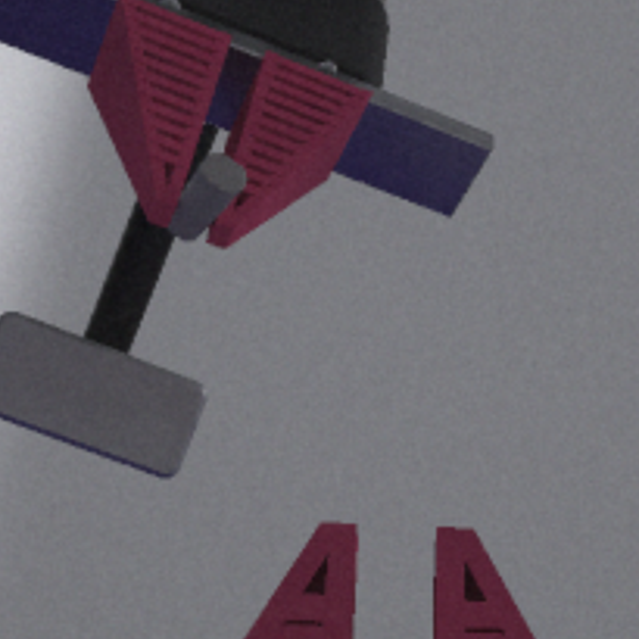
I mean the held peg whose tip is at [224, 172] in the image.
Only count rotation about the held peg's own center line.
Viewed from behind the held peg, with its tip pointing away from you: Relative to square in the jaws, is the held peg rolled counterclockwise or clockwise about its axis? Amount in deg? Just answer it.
counterclockwise, 16°
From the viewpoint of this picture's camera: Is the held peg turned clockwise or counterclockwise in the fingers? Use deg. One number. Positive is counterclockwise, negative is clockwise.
-16
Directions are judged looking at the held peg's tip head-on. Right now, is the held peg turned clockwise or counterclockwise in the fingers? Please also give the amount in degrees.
clockwise, 16°
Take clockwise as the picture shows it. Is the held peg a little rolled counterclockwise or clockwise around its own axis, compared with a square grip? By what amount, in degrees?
clockwise, 16°
